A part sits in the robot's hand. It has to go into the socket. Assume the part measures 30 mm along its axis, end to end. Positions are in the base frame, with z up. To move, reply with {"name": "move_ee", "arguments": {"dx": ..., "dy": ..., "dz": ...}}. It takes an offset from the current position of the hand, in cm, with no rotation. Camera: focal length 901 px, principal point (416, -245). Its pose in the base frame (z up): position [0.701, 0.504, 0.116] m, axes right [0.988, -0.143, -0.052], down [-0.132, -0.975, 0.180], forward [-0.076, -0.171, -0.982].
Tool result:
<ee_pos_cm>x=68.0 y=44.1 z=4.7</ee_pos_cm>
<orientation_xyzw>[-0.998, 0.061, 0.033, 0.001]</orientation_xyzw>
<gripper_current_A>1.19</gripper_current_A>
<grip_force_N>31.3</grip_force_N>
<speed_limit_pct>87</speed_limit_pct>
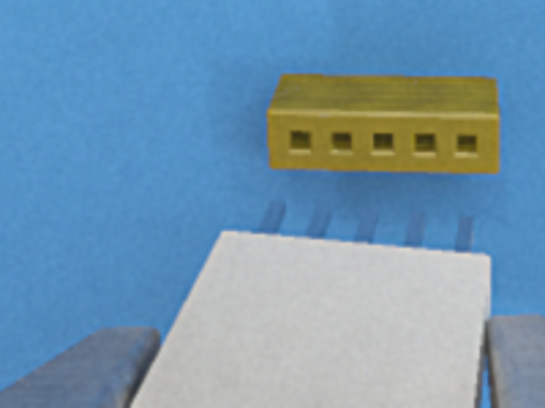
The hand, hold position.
{"name": "move_ee", "arguments": {"dx": 0.0, "dy": 0.0, "dz": 0.0}}
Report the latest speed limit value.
87%
